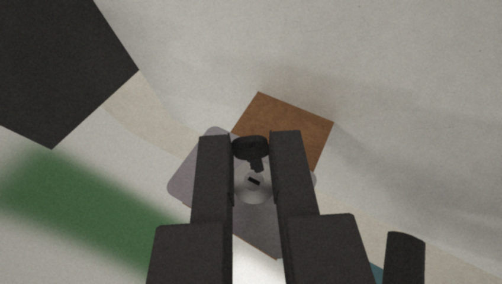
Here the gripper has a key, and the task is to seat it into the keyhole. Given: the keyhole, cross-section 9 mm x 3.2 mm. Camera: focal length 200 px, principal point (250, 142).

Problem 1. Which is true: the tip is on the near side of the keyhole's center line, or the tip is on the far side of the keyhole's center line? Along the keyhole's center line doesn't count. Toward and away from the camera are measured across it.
far side
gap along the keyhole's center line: 10 mm
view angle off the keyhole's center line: 16°
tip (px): (258, 171)
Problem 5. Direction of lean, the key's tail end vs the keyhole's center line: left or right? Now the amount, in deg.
9° left
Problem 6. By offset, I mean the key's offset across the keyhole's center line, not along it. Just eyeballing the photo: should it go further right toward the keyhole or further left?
It should go further left.
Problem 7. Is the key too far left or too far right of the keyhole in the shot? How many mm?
Right, 3 mm
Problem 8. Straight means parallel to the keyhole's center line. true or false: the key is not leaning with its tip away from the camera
true
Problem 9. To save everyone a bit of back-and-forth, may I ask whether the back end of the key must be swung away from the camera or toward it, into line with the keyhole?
Toward
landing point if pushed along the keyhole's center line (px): (257, 175)
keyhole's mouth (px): (254, 181)
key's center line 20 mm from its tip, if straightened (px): (258, 159)
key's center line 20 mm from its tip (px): (253, 157)
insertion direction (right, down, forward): [0.01, 0.46, 0.89]
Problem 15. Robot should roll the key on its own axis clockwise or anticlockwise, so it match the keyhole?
clockwise
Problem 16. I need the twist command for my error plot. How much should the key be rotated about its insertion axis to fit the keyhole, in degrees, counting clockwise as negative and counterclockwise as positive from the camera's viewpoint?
-32°
